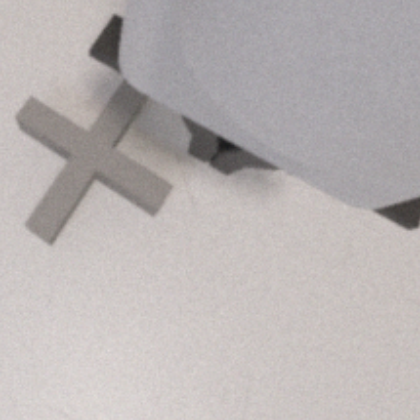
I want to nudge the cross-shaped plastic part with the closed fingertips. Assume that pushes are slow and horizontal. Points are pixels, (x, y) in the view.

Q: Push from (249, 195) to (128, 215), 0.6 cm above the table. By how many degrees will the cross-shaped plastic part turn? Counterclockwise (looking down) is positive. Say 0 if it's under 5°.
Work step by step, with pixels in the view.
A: In the view, it goes mostly left.
The center of mass is at (91, 156).
The push's line passes below the center of mass.
Pushing left, below the center of mass, turns it clockwise.
Answer: -25
